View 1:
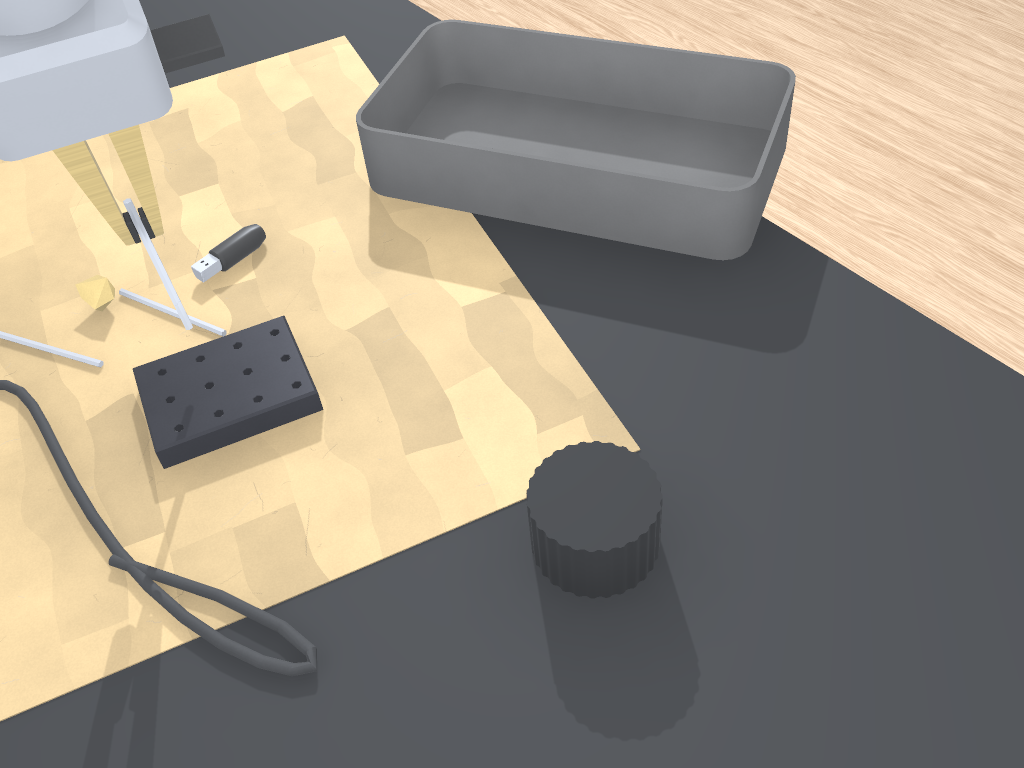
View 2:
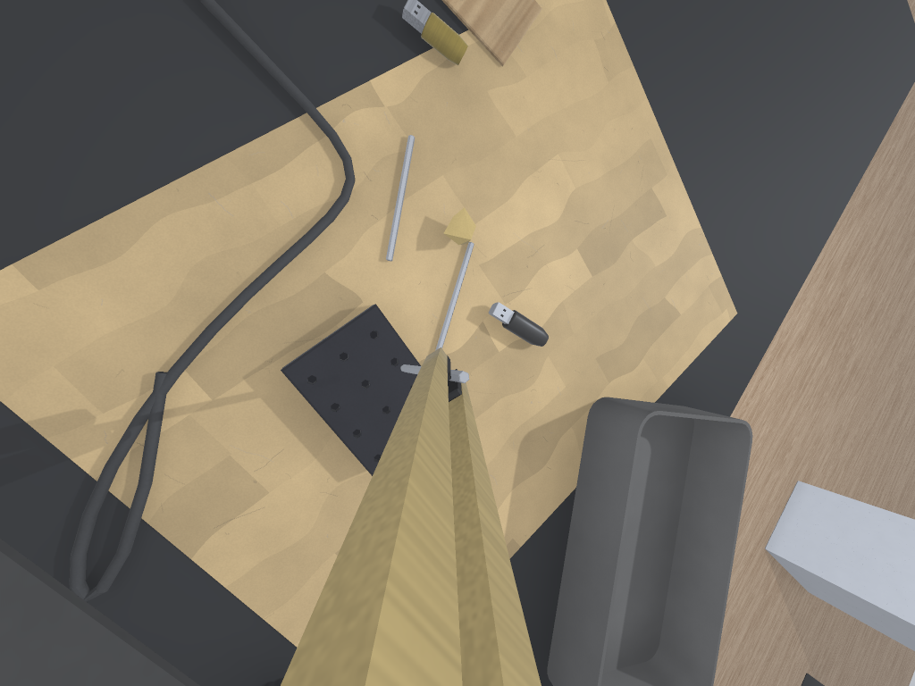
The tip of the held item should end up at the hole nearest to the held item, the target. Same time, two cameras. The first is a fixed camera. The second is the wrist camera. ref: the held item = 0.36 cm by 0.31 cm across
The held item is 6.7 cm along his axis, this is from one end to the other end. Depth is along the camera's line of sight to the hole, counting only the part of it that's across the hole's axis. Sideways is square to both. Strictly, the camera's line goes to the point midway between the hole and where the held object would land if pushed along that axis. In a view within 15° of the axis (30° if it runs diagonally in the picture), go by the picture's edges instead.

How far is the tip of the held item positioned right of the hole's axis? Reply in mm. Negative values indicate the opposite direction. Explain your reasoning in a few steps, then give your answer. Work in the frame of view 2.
Tip at [404, 368], hole at [394, 362]
Gap along the axis ≈ 19.1 mm
Pushed straight in, it lands at [395, 363]
Its miss has a component of 0.9 px right
Scale that way ≈ 1.95 px/mm
Offset = 0.9 / 1.95 = 0.5 mm
Answer: +0.5
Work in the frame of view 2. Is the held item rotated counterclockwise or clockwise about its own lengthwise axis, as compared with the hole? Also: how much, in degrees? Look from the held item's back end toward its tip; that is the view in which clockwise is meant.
Can't tell exactly from this view: probably between 26° clockwise and 7° counterclockwise. A closer look or another angle would help.
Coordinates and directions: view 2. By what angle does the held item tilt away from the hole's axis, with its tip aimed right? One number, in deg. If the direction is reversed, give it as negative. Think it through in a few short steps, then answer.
Tip at [404, 368]
50 mm back along its center line: [442, 374]
If it were straight, that would be at [437, 387]
The difference has a component of 5.4 px right
At about 2.89 px/mm, that's 5.4 / 2.89 = 1.9 mm
Its back end leans asin(1.9 / 50) = 2° that way, so its tip points left
Answer: -2
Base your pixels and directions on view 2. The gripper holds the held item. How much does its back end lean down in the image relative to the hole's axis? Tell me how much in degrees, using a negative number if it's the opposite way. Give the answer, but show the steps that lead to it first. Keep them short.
Tip at [404, 368]
50 mm back along its center line: [442, 374]
If it were straight, that would be at [437, 387]
The difference has a component of 12.7 px up in the image
At about 3.01 px/mm, that's 12.7 / 3.01 = 4.2 mm
Its back end leans asin(4.2 / 50) = 5° that way, so its tip points down in the image
Answer: -5
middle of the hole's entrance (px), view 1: [200, 358]
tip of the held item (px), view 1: [189, 327]
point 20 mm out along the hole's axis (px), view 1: [186, 327]
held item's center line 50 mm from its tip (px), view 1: [144, 235]
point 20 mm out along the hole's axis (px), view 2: [403, 366]
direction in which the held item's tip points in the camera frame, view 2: [-0.40, 0.03, 0.92]
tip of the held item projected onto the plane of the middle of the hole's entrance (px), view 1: [202, 358]
